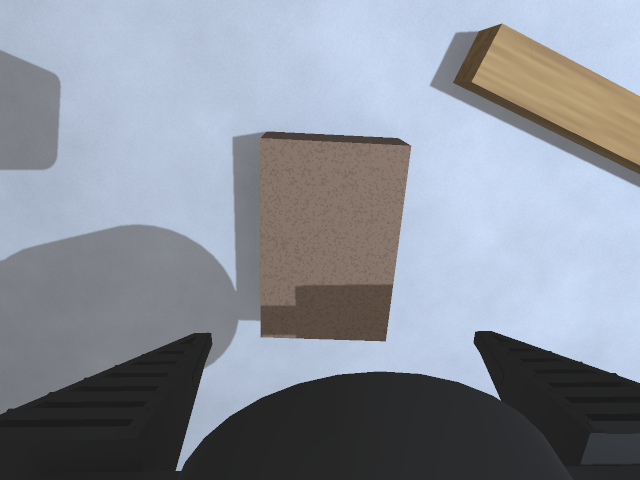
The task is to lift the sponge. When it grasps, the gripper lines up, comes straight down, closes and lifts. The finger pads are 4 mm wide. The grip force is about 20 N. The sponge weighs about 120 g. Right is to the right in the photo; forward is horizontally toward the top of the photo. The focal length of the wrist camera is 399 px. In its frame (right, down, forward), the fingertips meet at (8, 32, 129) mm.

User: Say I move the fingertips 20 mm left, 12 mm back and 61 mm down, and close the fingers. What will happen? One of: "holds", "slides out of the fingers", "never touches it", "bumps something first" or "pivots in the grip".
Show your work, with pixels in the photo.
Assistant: Open fingertips: (201, 284) and (380, 283)
Their height above the table: 17 mm
Way in: a finger hits the sponge at (384, 295).
Answer: bumps something first
